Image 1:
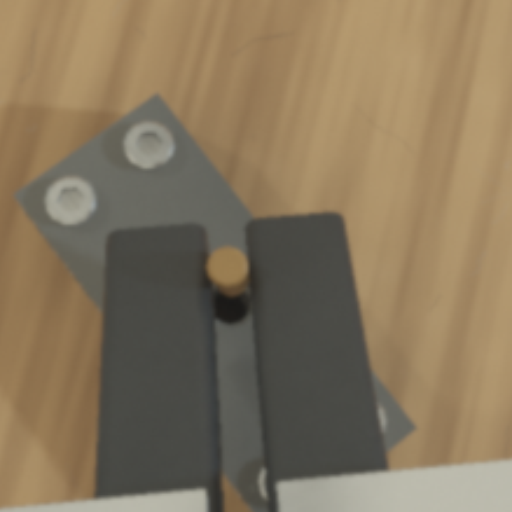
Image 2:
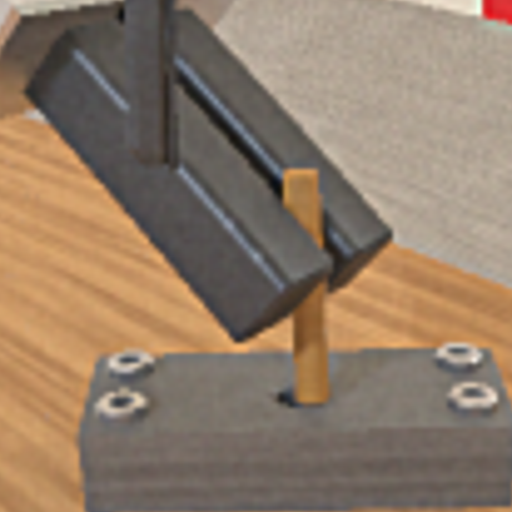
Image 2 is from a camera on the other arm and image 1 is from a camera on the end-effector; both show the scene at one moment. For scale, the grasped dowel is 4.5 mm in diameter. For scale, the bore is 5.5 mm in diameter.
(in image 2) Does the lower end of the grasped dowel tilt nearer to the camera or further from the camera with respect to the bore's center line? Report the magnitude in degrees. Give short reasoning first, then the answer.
Lower end at (313, 400)
30 mm back along its center line: (300, 177)
If it were straight, that would be at (310, 183)
The difference has a component of 7.4 px further from the camera
At about 2.39 px/mm, that's 7.4 / 2.39 = 3.1 mm
Its upper end leans asin(3.1 / 30) = 6° that way, so its lower end points nearer to the camera
Answer: Nearer, 6°
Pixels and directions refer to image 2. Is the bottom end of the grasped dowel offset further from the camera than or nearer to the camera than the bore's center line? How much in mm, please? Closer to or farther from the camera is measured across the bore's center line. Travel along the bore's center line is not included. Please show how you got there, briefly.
Lower end at (313, 400), bore at (294, 395)
Gap along the axis ≈ 0.4 mm
Pushed straight in, it lands at (313, 402)
Its miss has a component of 7.2 px nearer to the camera
Scale that way ≈ 3.46 px/mm
Offset = 7.2 / 3.46 = 2.1 mm
Answer: Nearer, 2.1 mm
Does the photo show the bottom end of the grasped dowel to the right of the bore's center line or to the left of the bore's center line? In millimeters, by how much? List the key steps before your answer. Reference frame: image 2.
Lower end at (313, 400), bore at (294, 395)
Gap along the axis ≈ 0.4 mm
Pushed straight in, it lands at (313, 402)
Its miss has a component of 18.8 px to the right
Scale that way ≈ 7.48 px/mm
Offset = 18.8 / 7.48 = 2.5 mm
Answer: Right, 2.5 mm
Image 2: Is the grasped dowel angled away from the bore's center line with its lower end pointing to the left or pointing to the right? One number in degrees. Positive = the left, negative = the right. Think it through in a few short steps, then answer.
Lower end at (313, 400)
30 mm back along its center line: (300, 177)
If it were straight, that would be at (310, 183)
The difference has a component of 9.9 px to the left
At about 8.11 px/mm, that's 9.9 / 8.11 = 1.2 mm
Its upper end leans asin(1.2 / 30) = 2° that way, so its lower end points to the right
Answer: -2
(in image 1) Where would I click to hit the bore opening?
(230, 303)
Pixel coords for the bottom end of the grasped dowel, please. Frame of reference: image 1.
(232, 278)
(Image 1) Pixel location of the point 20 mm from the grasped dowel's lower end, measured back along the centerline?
(229, 271)
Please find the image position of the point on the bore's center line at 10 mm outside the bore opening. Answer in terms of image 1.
(233, 294)
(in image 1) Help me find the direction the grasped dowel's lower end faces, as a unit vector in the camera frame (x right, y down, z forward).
[-0.05, 0.09, 0.99]
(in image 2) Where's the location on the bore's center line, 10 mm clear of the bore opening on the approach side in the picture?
(293, 327)
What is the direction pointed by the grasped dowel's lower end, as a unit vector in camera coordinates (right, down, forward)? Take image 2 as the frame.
[0.09, 0.89, 0.44]
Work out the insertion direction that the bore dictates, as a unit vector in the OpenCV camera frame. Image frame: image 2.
[0.06, 0.84, 0.53]
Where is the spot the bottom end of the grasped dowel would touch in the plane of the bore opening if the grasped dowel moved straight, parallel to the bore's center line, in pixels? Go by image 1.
(232, 279)
